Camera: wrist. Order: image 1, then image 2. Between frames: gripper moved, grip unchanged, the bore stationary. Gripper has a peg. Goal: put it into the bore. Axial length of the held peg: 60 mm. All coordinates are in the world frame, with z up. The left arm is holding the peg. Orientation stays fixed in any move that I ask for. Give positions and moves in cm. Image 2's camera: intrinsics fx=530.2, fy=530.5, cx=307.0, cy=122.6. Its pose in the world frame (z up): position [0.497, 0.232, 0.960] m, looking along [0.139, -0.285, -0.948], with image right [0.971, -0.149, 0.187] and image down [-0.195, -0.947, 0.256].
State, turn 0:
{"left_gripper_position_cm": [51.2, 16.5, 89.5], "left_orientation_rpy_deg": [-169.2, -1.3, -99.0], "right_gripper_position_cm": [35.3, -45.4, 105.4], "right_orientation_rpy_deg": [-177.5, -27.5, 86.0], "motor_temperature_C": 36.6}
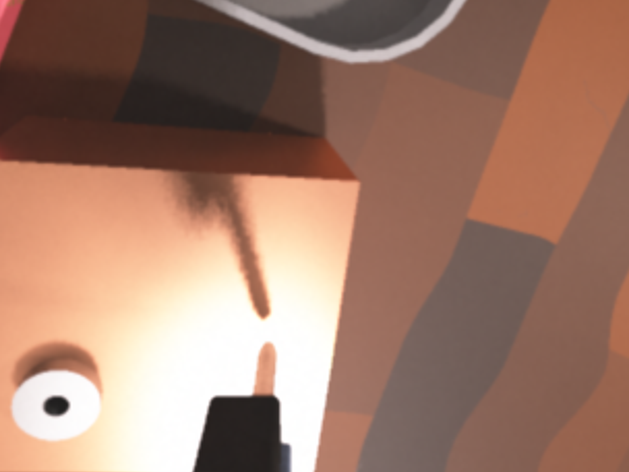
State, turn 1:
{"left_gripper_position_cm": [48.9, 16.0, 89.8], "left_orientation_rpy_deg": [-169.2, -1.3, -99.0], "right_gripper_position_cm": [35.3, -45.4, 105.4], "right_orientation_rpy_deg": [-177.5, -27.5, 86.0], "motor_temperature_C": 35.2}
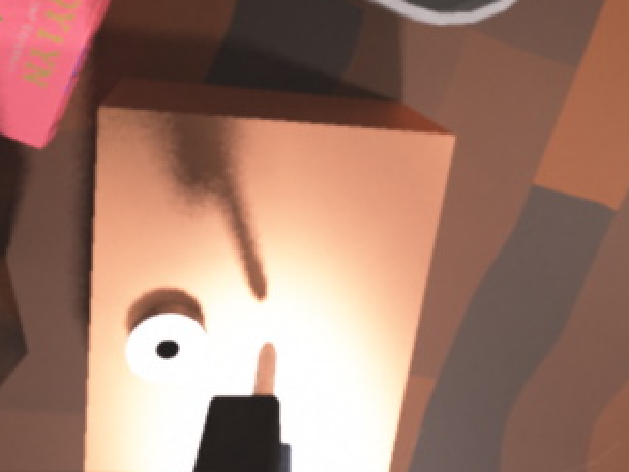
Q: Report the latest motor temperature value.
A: 35.2 C
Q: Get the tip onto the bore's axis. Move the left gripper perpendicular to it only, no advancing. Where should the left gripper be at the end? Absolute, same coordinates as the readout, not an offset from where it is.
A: [46.9, 16.3, 89.8]
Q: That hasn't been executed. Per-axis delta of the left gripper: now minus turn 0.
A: [-2.3, -0.5, 0.3]
